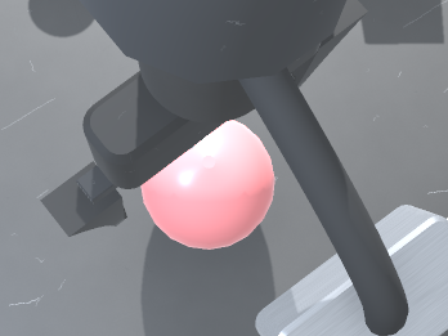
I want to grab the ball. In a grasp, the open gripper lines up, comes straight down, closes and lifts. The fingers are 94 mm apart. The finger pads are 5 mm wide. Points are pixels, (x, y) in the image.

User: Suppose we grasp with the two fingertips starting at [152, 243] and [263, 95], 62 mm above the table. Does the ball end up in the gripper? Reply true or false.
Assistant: false
